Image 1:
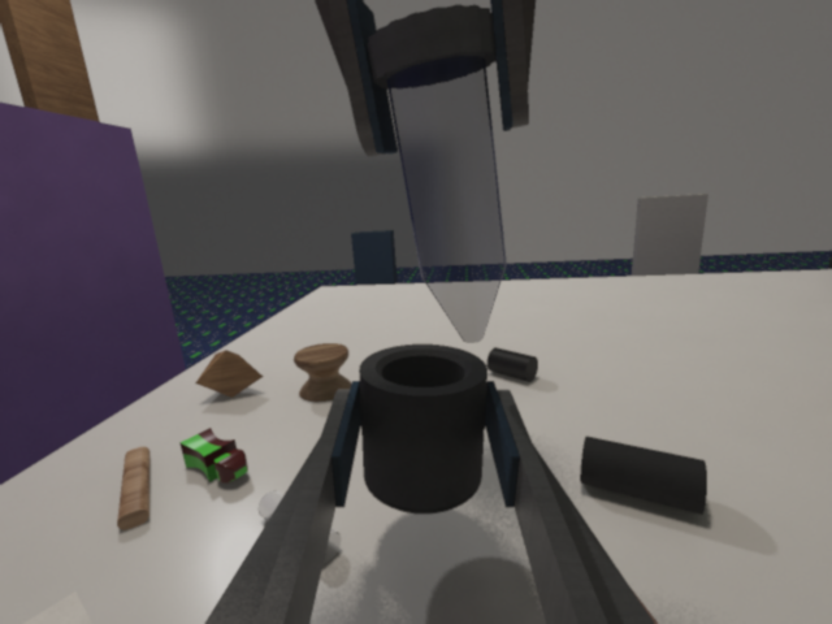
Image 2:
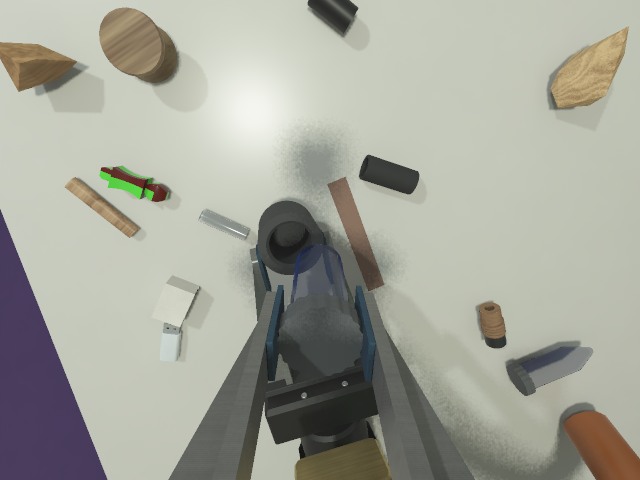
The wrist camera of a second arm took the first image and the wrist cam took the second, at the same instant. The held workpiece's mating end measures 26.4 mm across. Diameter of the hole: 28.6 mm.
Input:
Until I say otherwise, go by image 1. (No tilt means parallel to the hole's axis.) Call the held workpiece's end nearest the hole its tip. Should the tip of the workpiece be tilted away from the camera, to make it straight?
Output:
No
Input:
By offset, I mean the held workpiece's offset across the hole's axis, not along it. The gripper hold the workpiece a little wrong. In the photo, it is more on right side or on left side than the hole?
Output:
Right side
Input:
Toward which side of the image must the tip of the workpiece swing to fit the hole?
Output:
Left
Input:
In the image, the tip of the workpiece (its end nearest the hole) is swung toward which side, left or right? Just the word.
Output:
right
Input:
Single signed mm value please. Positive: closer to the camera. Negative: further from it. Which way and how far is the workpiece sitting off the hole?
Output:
1.3
